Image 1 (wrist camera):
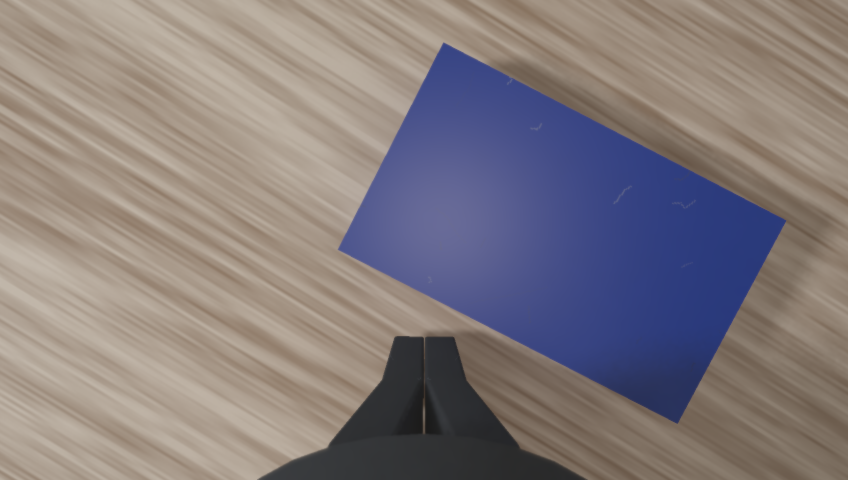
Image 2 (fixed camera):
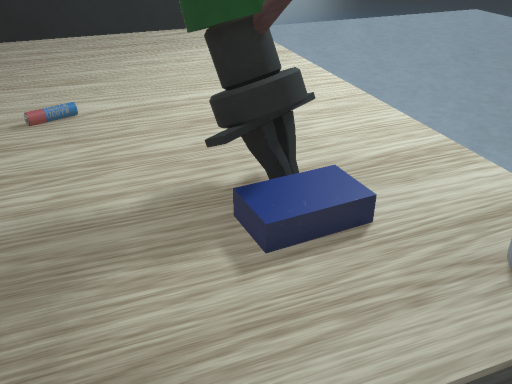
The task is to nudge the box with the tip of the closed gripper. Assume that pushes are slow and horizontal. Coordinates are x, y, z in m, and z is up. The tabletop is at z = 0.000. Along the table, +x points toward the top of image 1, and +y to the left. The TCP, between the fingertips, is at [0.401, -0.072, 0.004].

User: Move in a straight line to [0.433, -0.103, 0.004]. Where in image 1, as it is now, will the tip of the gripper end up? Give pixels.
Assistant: [545, 235]

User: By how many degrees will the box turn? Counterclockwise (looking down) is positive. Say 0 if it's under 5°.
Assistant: 0

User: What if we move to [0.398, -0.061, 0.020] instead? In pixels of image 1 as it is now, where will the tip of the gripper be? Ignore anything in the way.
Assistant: [375, 393]
